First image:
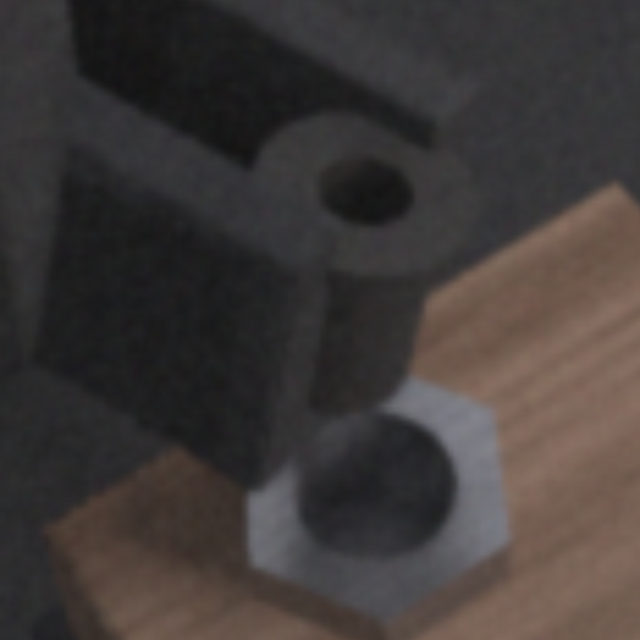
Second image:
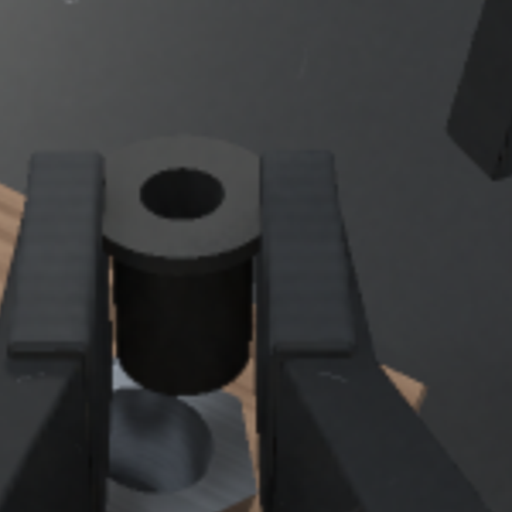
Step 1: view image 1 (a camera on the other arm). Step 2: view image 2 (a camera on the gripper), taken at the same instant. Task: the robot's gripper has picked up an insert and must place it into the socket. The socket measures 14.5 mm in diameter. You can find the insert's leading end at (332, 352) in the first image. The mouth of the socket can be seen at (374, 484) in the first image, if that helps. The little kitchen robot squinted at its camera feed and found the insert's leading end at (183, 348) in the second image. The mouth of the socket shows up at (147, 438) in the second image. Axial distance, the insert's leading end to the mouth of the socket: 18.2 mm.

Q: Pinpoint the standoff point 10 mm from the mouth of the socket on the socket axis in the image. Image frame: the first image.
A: (371, 426)
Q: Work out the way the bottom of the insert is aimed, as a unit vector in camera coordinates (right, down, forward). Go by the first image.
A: [-0.15, 0.77, 0.62]
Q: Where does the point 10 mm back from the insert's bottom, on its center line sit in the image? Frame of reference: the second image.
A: (182, 269)
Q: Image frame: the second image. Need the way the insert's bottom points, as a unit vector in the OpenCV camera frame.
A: [0.01, 0.76, 0.65]
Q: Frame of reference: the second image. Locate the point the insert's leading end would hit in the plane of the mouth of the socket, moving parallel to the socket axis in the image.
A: (143, 465)
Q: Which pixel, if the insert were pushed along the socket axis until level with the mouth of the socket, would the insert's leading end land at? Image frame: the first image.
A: (341, 461)
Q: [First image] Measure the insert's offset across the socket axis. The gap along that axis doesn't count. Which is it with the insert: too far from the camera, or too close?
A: Too far from the camera, 2.5 mm.
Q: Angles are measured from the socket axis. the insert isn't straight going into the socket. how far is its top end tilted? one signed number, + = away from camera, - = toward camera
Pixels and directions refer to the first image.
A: +9°
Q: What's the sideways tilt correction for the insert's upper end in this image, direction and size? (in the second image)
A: Right, 14°
